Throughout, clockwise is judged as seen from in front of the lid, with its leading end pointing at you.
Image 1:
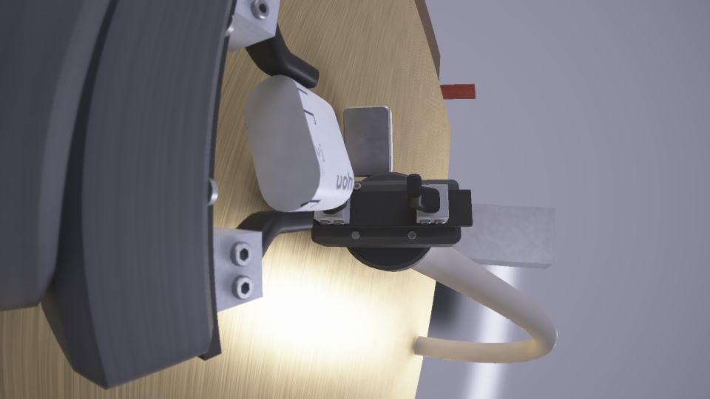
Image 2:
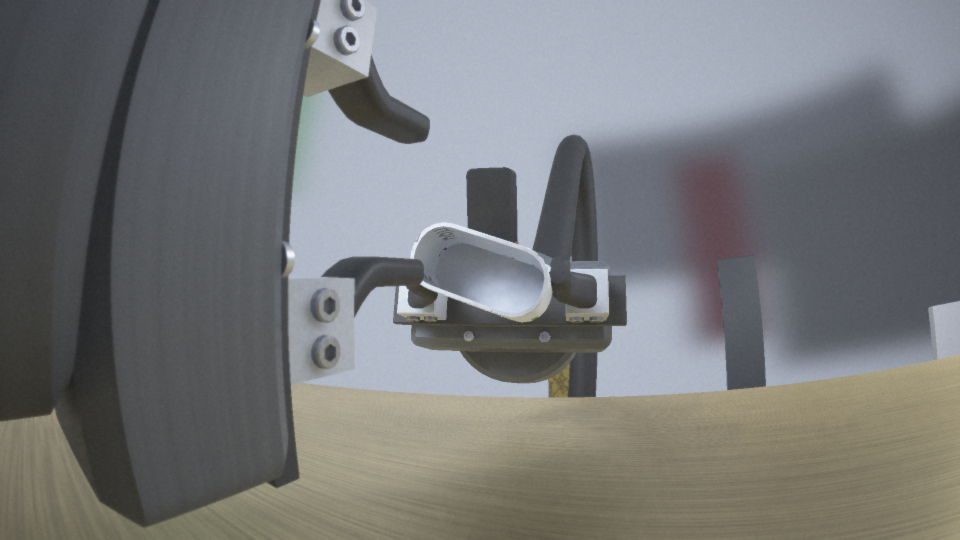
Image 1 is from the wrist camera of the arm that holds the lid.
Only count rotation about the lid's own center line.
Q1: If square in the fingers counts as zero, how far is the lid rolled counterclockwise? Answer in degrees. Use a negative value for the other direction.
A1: -20
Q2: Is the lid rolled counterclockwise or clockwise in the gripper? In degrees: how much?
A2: 20° clockwise
